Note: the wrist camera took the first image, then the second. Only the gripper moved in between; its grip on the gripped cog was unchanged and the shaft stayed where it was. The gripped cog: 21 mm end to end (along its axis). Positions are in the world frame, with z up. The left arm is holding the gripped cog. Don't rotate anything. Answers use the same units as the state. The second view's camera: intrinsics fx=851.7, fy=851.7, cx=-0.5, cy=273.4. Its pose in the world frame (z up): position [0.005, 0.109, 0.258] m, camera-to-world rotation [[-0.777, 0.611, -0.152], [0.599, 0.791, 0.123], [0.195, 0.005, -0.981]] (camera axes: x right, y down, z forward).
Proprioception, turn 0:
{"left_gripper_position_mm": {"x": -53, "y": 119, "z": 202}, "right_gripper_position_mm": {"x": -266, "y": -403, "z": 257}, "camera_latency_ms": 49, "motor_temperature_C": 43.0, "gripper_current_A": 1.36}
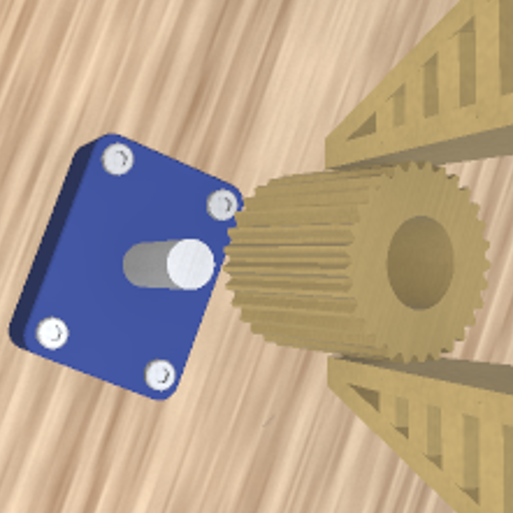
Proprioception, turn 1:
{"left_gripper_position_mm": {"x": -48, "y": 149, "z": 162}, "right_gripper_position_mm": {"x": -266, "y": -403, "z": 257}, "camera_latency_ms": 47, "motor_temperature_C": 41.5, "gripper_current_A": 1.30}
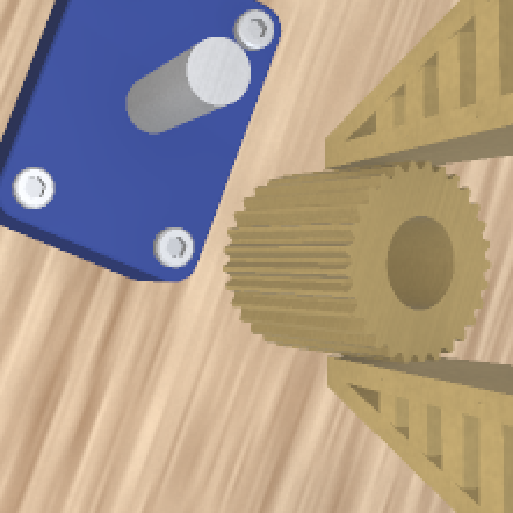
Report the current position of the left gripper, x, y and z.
{"x": -48, "y": 149, "z": 162}
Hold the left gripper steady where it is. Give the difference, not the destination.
{"x": 0, "y": 0, "z": 0}
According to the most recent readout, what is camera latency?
47 ms
